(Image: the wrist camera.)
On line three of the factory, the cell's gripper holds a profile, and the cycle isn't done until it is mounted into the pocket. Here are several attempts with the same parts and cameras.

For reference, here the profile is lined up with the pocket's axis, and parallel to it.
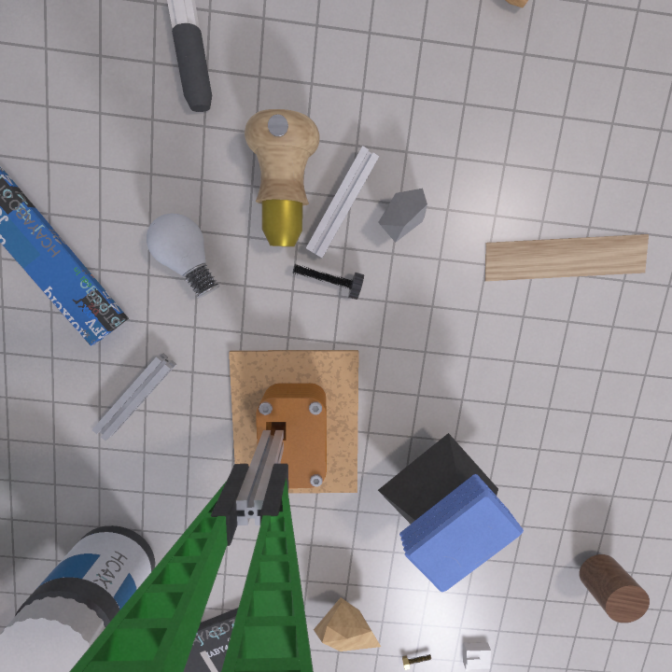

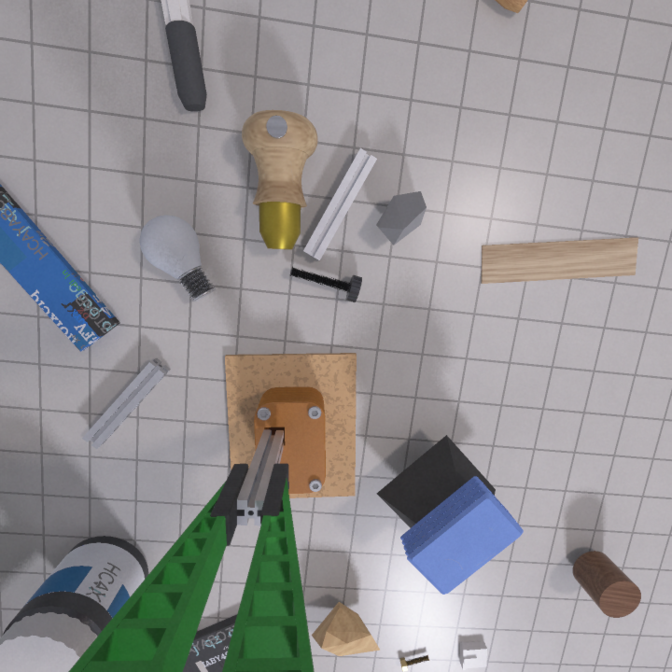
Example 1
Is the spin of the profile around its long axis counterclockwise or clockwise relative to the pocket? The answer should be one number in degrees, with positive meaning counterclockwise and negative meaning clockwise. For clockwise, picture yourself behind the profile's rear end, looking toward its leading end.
-3
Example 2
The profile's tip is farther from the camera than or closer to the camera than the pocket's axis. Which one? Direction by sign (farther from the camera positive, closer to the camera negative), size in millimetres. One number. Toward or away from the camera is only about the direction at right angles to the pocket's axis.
-1
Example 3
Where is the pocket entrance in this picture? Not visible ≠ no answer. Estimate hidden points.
(274, 436)
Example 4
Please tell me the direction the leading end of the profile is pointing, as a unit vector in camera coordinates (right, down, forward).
[-0.02, -0.19, 0.98]

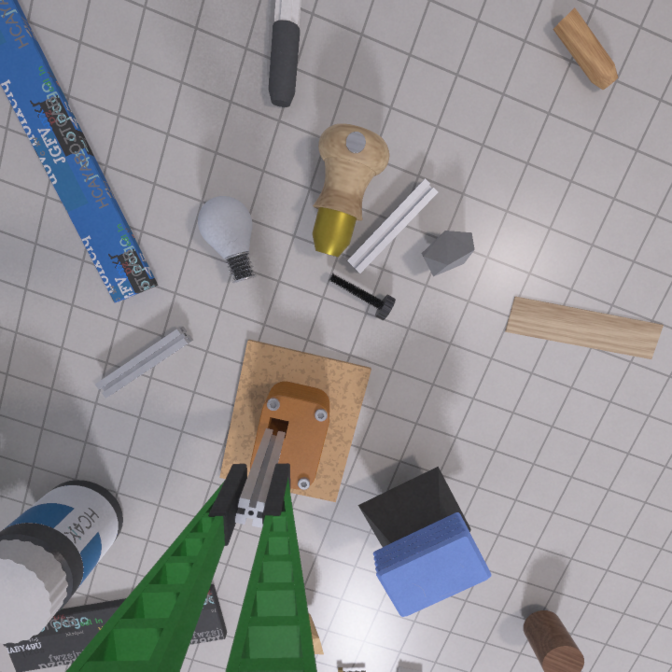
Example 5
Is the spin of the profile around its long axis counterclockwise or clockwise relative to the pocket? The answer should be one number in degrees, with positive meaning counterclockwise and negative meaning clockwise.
0
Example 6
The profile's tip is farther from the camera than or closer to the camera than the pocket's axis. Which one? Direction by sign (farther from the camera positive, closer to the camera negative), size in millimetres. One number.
0
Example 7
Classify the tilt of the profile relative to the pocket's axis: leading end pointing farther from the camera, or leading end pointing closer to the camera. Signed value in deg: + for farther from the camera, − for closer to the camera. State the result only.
0
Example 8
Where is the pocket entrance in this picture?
(277, 428)
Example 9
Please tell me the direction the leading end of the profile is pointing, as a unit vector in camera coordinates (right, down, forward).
[-0.02, -0.19, 0.98]
